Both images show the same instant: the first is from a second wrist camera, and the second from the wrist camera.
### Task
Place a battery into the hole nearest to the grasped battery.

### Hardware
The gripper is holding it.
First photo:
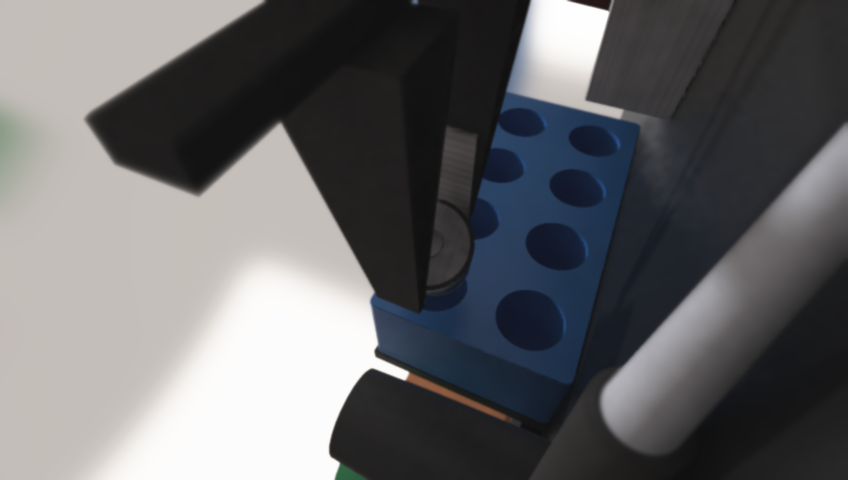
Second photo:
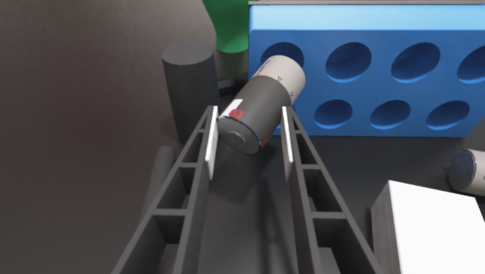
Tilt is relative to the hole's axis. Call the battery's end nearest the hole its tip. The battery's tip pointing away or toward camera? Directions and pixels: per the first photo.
away
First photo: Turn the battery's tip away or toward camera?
toward
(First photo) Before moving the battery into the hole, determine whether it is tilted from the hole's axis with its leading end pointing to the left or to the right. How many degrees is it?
3° right
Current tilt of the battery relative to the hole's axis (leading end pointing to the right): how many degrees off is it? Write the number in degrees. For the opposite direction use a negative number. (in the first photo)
3
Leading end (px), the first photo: x=435, y=261
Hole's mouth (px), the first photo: x=435, y=283
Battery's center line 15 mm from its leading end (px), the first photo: x=433, y=257
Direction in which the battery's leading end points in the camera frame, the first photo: [0.07, 0.15, 0.99]
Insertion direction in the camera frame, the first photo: [0.00, 0.64, 0.77]
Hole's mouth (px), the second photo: x=281, y=63
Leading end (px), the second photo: x=283, y=75
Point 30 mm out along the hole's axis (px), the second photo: x=286, y=91
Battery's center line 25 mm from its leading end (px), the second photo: x=262, y=103
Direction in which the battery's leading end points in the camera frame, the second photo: [0.52, -0.70, 0.50]
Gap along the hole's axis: 14 mm
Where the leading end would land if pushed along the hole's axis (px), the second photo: x=281, y=63
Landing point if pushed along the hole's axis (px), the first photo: x=435, y=283
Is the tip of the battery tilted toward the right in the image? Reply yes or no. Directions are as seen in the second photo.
yes
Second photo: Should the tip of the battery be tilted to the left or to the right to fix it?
The tip should be tilted to the left.
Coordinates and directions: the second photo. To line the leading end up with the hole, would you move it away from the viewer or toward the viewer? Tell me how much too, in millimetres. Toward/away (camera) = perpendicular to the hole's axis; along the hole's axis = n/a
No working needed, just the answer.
0 mm
